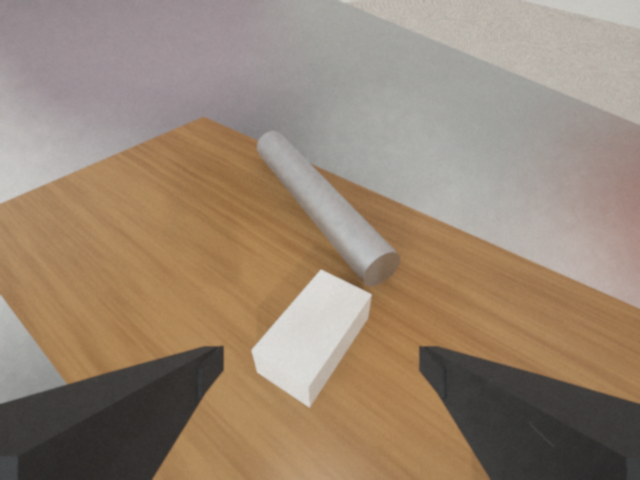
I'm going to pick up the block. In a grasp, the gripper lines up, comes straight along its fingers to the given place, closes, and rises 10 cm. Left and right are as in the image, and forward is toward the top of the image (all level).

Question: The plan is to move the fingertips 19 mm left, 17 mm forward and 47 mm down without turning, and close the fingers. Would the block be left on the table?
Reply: Yes.

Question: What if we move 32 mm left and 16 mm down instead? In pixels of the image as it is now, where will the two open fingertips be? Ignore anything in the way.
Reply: [162, 375] and [343, 375]

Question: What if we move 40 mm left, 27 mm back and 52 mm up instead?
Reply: [26, 356] and [327, 357]

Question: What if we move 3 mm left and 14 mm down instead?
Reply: [224, 372] and [407, 373]

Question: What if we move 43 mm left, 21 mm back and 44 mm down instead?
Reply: [142, 445] and [319, 445]

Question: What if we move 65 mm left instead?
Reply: [73, 358] and [267, 358]

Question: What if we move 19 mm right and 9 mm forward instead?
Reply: [270, 338] and [456, 339]

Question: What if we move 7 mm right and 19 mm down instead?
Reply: [247, 377] and [426, 377]

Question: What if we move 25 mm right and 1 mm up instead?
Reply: [281, 356] and [476, 356]
